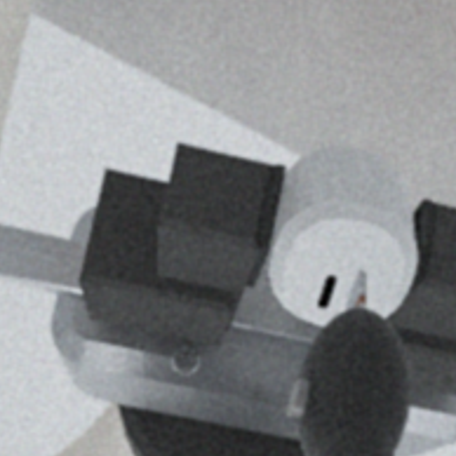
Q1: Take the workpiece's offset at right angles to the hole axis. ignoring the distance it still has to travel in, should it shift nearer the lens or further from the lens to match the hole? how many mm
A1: further from the lens, 11.9 mm

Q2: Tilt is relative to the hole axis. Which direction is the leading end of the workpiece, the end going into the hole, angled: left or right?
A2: right

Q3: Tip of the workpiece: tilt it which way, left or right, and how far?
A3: 2° to the left

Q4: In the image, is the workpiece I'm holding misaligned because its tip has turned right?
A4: Yes

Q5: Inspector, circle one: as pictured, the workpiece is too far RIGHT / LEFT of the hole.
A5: Right

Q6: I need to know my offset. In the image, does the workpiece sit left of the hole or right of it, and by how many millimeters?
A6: Right of it, 3.6 mm
